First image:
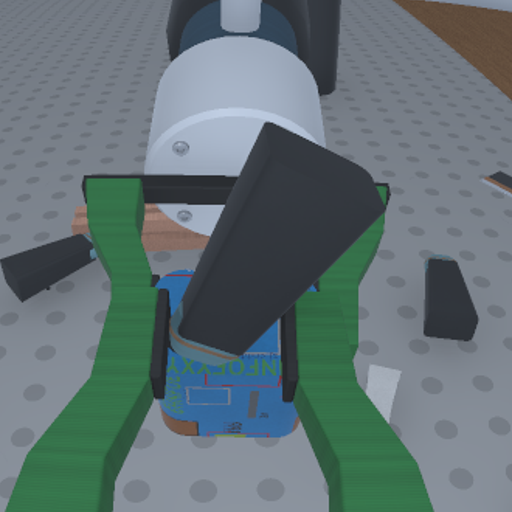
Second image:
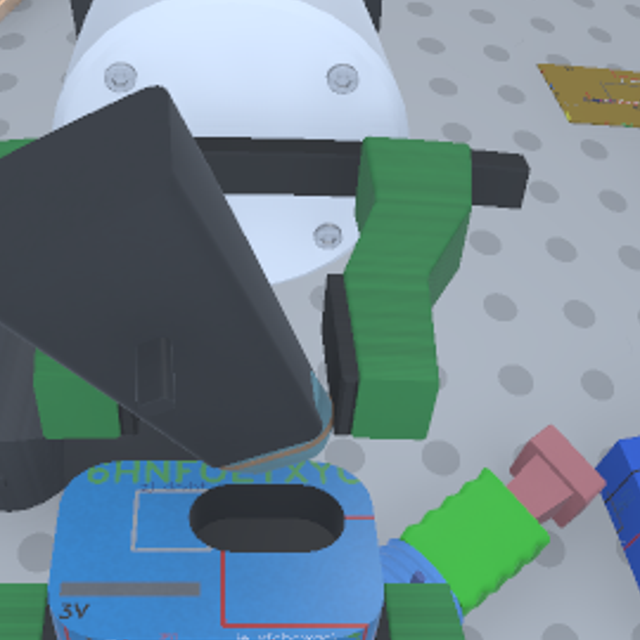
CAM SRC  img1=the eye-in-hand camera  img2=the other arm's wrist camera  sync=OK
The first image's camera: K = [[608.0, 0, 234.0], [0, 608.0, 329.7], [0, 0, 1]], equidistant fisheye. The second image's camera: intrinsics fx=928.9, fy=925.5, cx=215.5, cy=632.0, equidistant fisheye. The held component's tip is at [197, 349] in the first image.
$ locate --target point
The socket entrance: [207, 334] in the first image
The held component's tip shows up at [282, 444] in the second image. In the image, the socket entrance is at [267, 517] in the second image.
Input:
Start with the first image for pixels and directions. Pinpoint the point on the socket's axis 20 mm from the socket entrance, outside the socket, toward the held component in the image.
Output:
[206, 286]
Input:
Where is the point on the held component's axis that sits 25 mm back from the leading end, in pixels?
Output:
[251, 270]
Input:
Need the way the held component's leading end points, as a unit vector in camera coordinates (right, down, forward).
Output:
[-0.47, 0.64, 0.61]
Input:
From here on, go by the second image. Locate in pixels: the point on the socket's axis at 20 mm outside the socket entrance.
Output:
[274, 399]
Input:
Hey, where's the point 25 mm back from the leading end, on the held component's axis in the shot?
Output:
[192, 339]
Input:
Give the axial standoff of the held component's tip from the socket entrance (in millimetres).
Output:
5.9
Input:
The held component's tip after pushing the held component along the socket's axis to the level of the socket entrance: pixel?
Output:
[279, 476]
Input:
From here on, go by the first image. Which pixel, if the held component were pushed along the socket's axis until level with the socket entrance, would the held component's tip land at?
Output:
[197, 362]
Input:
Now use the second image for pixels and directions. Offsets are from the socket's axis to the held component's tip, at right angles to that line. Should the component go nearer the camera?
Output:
Yes
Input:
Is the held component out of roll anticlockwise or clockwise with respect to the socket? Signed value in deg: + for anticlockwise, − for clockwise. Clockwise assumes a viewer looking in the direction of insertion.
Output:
0
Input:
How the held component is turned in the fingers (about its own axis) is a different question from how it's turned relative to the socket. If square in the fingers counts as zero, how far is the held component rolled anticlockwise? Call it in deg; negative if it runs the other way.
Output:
4
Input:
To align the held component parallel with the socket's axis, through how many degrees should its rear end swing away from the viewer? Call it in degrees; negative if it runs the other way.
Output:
18
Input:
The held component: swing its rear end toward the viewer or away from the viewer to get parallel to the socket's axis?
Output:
Away
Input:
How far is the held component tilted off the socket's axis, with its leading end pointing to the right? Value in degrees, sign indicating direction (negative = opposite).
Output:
25
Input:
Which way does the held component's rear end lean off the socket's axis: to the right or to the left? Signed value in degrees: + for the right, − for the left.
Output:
-25
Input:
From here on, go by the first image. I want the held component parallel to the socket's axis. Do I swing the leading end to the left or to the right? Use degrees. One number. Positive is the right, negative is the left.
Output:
27
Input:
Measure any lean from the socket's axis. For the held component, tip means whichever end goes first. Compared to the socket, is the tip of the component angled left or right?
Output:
Left.
